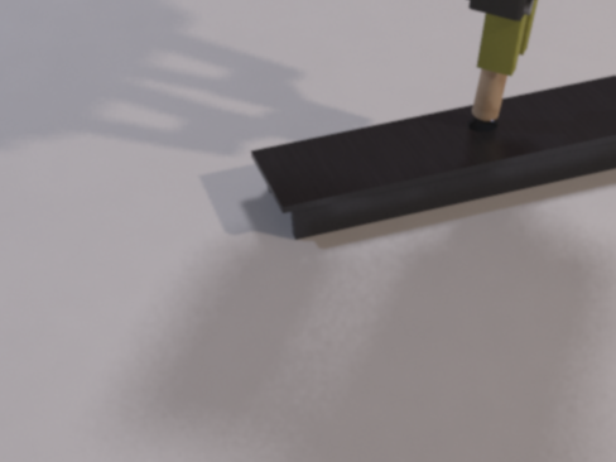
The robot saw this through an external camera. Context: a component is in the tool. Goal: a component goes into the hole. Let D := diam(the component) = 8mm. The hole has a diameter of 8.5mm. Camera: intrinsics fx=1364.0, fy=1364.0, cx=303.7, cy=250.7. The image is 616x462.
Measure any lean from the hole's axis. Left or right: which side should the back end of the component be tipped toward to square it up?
Left
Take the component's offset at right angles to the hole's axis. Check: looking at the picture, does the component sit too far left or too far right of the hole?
Too far right
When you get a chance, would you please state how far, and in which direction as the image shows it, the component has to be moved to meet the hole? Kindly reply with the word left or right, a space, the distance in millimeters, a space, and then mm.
left 0.7 mm
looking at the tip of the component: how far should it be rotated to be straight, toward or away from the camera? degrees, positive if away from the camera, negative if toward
-6.3°
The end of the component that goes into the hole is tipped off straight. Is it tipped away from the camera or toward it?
away
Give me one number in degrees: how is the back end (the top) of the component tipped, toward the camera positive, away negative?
+6.3°
